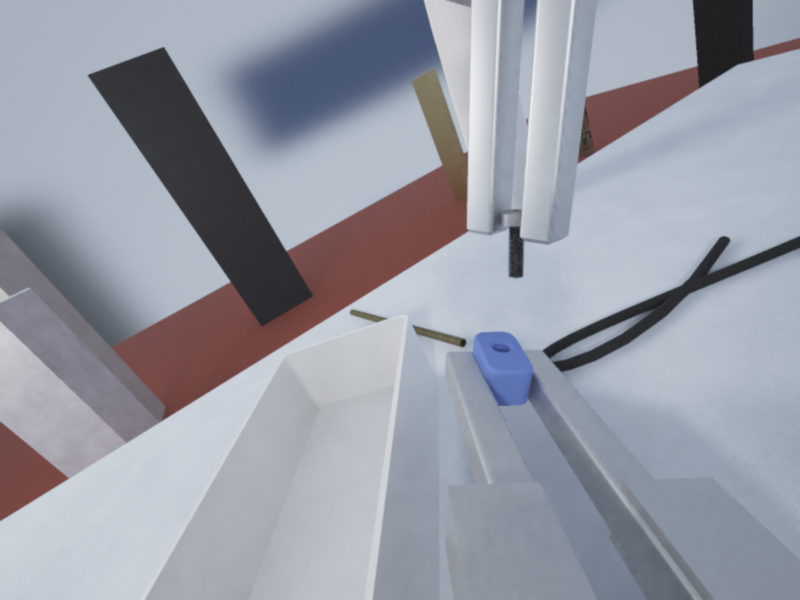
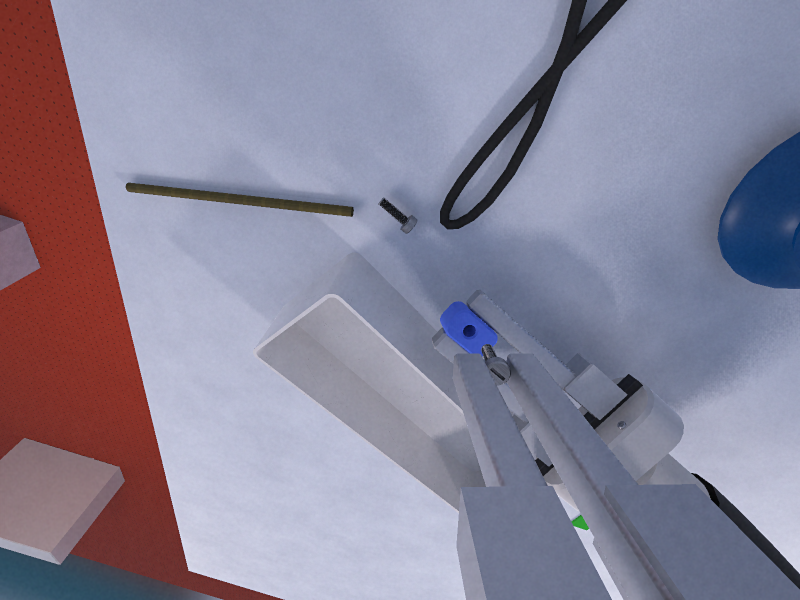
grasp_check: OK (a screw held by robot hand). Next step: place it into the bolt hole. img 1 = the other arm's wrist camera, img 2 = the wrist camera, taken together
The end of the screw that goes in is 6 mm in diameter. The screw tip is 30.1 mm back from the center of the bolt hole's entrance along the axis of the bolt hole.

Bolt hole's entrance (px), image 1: (501, 346)
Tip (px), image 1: (515, 276)
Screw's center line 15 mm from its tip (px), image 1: (516, 237)
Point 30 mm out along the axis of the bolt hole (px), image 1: (510, 278)
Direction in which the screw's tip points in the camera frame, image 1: [0.08, 0.94, 0.33]
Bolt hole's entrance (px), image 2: (469, 331)
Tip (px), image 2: (487, 349)
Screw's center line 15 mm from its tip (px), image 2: (493, 363)
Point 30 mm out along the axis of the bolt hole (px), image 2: (486, 355)
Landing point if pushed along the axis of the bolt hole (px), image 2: (470, 325)
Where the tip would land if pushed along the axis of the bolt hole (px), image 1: (506, 343)
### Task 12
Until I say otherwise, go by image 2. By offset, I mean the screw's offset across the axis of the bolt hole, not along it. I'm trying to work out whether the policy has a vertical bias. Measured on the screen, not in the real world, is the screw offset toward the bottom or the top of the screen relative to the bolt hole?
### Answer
Top
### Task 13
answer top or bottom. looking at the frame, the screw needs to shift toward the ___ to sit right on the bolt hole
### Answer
bottom
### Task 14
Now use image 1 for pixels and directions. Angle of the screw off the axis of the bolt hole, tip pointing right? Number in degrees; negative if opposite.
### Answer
6
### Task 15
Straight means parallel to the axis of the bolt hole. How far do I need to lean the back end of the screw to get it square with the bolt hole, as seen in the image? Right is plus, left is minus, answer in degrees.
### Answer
6°
